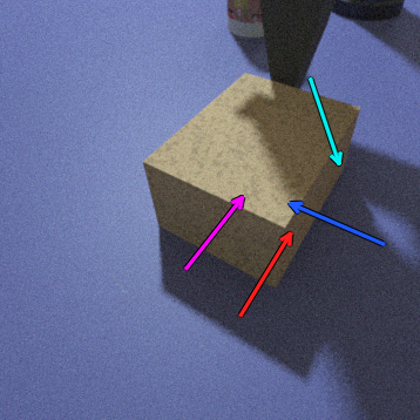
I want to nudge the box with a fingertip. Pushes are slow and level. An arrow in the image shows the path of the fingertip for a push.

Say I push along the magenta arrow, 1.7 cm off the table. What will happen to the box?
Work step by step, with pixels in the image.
The push goes from (186, 268) to (242, 197).
In the image, it goes mostly up.
The center of mass is at (258, 167). Projected to the push's height, it's at (257, 176).
The push's line passes through the center of mass.
Pushing up, through the center of mass, slides it with almost no turn.
Answer: It slides along with almost no turn.
